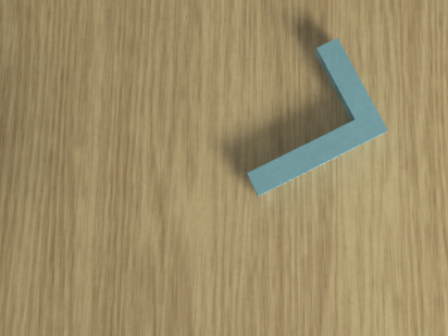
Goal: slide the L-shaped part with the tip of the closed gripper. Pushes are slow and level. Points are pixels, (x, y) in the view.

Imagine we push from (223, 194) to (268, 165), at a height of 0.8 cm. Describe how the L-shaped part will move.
It slides along with almost no turn.
